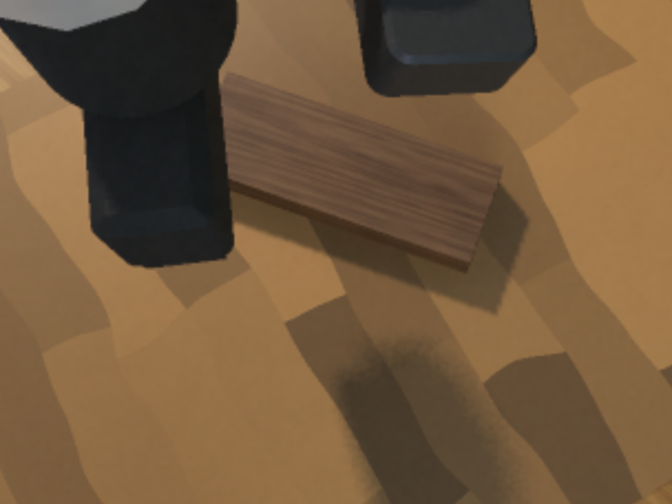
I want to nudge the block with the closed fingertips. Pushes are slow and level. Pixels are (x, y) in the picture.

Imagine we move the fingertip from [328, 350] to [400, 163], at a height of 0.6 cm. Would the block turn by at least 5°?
Yes
